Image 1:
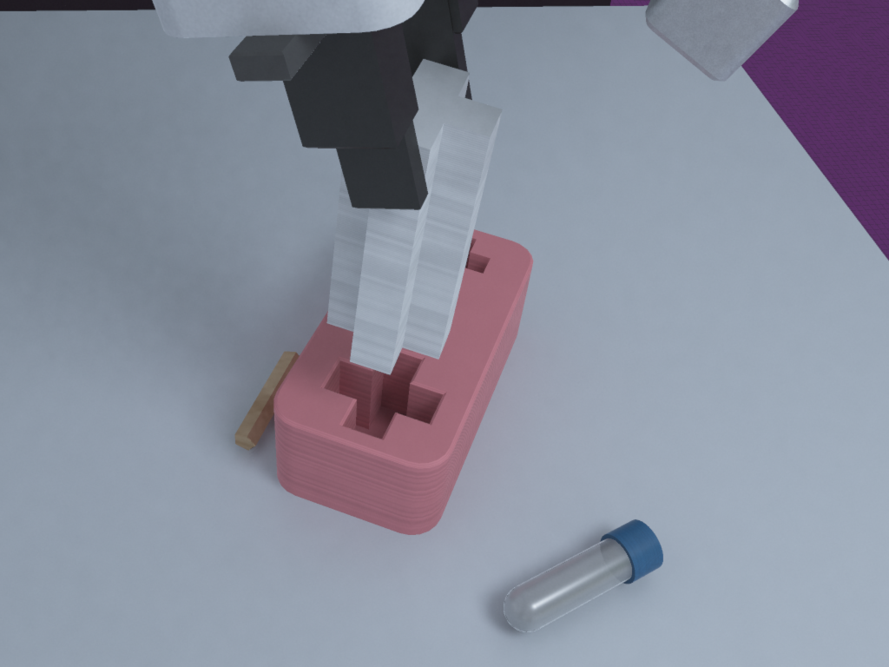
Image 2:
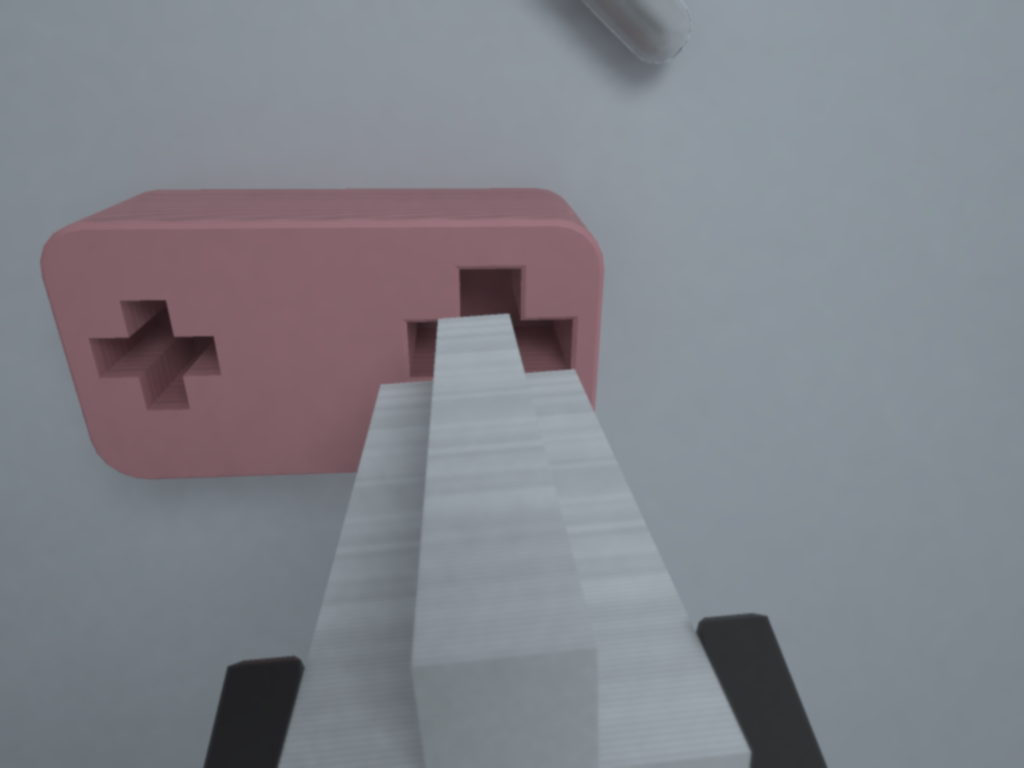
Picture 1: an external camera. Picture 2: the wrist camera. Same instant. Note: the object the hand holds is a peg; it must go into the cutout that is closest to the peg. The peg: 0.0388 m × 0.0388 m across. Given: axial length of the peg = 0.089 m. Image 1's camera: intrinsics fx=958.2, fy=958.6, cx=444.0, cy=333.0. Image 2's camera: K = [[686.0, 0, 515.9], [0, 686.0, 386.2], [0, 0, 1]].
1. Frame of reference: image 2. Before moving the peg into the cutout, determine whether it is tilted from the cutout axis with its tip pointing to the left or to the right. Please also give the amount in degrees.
Left, 1 deg
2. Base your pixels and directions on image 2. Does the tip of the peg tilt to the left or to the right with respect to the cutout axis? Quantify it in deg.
Left, 1 deg
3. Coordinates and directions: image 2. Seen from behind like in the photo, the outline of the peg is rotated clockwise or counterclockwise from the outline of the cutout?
counterclockwise
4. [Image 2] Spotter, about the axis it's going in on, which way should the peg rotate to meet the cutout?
Clockwise
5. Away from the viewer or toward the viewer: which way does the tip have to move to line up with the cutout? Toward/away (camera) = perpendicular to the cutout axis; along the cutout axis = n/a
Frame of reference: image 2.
Toward
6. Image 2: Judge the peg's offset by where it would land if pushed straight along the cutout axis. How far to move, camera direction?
0.8 mm toward the camera.
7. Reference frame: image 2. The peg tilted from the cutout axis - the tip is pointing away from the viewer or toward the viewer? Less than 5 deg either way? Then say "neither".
neither
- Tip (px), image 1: (389, 327)
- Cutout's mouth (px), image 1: (383, 389)
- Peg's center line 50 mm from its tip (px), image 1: (408, 213)
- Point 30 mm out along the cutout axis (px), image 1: (388, 330)
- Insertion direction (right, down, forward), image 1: [-0.10, 0.69, 0.72]
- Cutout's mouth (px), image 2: (491, 350)
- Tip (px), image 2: (480, 408)
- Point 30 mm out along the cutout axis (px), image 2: (497, 407)
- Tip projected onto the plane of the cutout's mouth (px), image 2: (477, 354)
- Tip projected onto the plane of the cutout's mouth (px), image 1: (384, 382)
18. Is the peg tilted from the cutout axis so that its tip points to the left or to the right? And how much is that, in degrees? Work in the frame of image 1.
Left, 3 deg
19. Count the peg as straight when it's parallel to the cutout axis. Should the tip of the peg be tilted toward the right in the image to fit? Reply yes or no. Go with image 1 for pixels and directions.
yes
